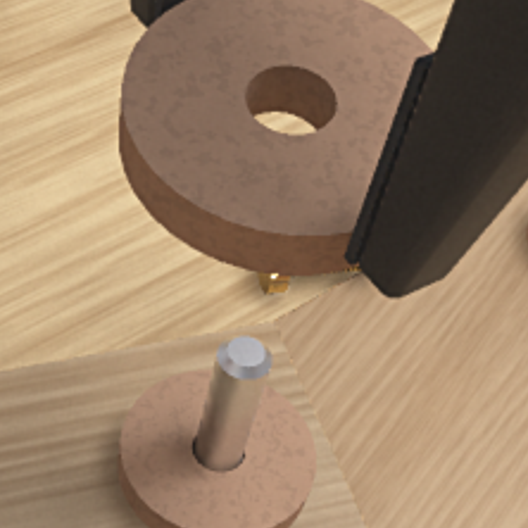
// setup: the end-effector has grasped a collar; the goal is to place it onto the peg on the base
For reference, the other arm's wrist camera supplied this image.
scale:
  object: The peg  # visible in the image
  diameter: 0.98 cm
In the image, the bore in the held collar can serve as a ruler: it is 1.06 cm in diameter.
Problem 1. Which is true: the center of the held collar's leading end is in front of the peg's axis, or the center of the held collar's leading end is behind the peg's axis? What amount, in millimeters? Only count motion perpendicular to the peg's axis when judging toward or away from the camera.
In front, 14.4 mm
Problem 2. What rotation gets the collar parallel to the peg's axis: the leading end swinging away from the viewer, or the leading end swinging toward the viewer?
Toward
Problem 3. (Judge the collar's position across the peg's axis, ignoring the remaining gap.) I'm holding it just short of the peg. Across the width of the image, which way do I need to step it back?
To the right.
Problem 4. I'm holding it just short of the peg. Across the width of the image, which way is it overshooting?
To the left.
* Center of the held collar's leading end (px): x=279, y=145
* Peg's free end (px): x=246, y=351
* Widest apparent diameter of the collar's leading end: 324 px
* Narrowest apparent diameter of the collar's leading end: 243 px
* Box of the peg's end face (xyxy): [227, 336, 265, 366]
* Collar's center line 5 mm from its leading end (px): x=287, y=114
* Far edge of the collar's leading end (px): x=310, y=35
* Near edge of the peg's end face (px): x=242, y=366
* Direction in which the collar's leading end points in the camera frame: [-0.04, 0.45, 0.89]
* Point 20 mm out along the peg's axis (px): x=268, y=273
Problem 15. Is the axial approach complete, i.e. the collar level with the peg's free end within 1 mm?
No
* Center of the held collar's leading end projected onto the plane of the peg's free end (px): x=210, y=412
